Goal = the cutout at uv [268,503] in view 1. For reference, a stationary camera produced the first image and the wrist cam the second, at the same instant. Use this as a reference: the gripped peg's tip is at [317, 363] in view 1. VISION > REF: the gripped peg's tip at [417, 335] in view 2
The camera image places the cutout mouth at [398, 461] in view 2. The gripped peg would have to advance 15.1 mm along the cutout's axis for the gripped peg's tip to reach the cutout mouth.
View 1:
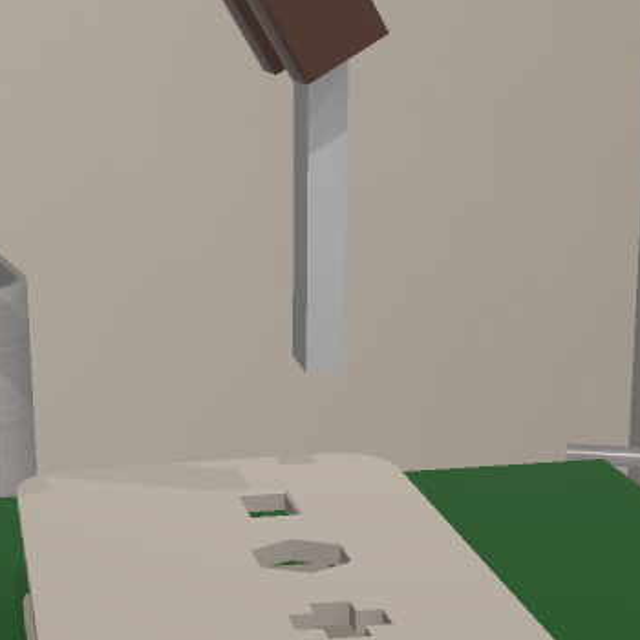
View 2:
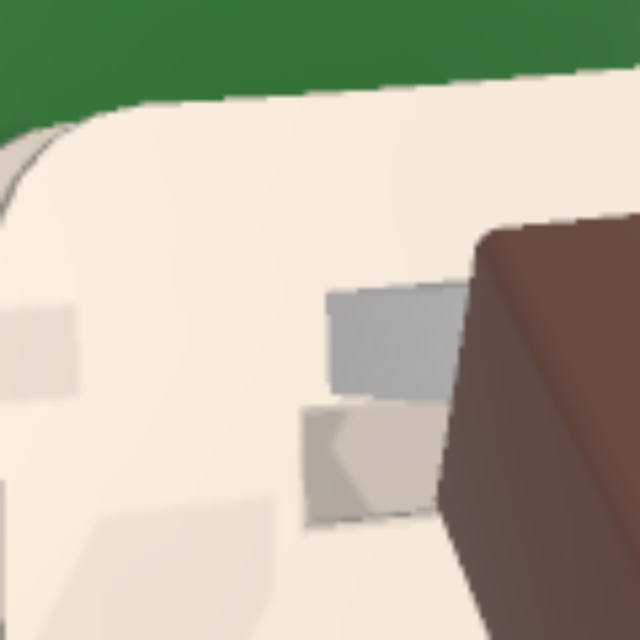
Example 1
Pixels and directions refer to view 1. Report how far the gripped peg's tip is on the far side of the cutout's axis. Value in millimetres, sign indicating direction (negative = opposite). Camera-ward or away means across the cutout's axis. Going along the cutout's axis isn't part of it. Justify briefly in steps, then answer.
View 1: tip at [317, 363], cutout at [268, 503]
View 2: tip at [417, 335], cutout at [398, 461]
Let g be the gap along the axis, d the offset away from view 1's camera, and s the offset to the right in view 1
s ≈ 5.7 mm
In view 1 it looks 16.0 mm out along the axis: 0.95 g + 0.3 d = 16.0
In view 2 it looks -0.3 mm out along the axis: 0.33 g - 0.94 d - 0.07 s = -0.3
Solving: g = 15.2 mm, d = 5.2 mm
Answer: 5.2

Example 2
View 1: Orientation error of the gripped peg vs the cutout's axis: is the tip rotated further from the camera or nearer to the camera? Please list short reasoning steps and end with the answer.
If it were straight, the gripped peg would be seen about 77° from end-on
It's seen about 74° from end-on
Its rear end leans 77 - 74 = 3° nearer to the camera, so its tip points further from the camera
Answer: further

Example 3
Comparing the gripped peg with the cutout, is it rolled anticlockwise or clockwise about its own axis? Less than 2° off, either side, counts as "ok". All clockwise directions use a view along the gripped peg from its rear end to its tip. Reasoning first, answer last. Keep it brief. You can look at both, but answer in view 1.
Across its tip, its midline runs from [299, 364] to [336, 362]
Matched to the cutout, that would run from [299, 364] to [336, 362]
So it's rolled about 0°
Answer: ok

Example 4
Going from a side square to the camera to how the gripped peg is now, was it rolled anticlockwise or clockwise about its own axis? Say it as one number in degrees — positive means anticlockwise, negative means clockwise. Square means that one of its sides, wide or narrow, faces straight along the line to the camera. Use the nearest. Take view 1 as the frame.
12

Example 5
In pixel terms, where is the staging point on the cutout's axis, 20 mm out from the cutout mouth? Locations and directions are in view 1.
[266, 332]

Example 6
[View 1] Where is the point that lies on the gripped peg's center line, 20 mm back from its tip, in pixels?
[319, 189]

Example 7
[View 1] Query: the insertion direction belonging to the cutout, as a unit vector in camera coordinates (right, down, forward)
[0.06, 0.95, 0.29]

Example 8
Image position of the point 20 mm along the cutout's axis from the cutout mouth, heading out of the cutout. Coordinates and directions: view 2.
[561, 488]

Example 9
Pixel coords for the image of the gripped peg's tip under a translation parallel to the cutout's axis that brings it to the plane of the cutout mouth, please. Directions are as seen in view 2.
[308, 330]

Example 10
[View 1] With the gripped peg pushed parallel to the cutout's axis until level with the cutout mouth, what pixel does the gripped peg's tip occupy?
[318, 489]

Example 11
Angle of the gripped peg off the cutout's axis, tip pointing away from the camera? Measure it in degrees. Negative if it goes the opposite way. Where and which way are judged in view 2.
-2
